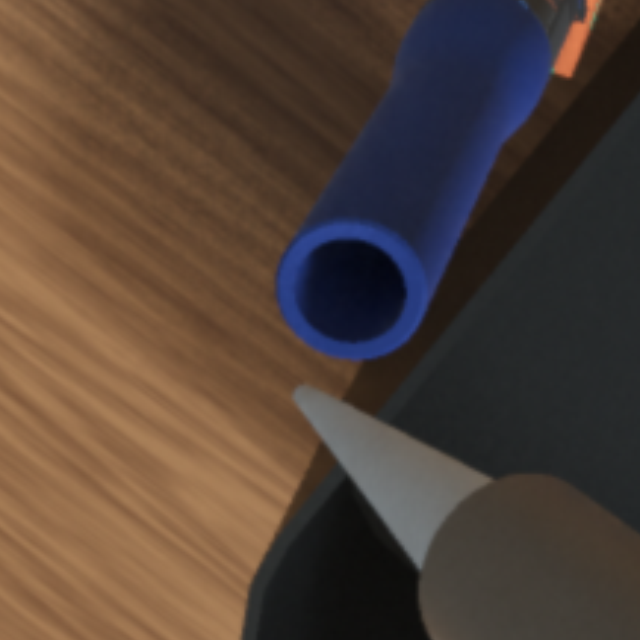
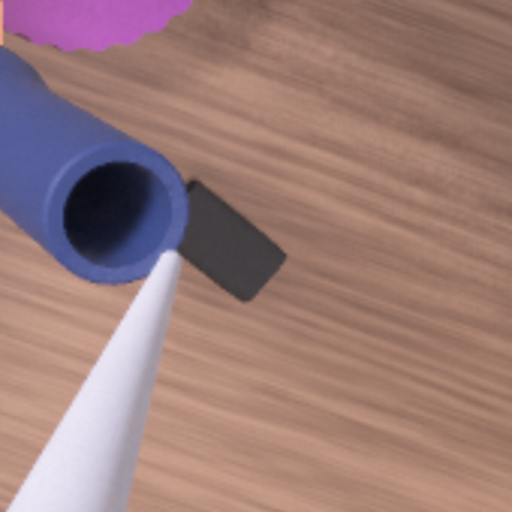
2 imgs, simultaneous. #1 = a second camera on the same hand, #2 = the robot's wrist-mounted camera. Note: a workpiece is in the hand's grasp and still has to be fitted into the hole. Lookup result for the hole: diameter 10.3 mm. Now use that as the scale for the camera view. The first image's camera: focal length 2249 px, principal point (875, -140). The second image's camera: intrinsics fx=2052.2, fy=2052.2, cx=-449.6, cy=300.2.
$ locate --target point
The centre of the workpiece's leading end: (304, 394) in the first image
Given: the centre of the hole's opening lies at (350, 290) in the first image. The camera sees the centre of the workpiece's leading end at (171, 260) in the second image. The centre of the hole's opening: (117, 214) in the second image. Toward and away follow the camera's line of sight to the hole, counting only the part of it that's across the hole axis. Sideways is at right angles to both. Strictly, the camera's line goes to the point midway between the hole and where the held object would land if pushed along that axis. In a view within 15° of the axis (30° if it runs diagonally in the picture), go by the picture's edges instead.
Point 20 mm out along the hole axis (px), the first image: (295, 391)
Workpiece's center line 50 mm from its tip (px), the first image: (539, 593)
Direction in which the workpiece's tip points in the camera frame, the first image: [-0.52, -0.05, 0.85]
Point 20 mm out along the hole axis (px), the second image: (180, 260)
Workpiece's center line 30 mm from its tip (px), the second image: (89, 461)
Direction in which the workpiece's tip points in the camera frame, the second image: [0.43, -0.51, 0.75]
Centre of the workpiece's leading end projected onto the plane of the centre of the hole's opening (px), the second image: (108, 214)
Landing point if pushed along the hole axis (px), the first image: (358, 293)

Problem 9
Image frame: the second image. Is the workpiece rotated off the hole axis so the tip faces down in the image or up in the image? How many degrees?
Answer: Up, 19 degrees

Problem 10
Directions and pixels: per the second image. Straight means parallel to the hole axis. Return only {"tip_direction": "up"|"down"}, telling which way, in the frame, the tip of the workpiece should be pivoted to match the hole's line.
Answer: {"tip_direction": "down"}

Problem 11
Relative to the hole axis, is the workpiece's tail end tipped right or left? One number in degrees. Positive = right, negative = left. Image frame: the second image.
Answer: -25

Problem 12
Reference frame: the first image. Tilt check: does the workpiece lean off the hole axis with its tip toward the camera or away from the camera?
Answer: Away

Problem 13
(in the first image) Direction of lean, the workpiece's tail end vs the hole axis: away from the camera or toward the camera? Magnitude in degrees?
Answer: Toward, 24 degrees
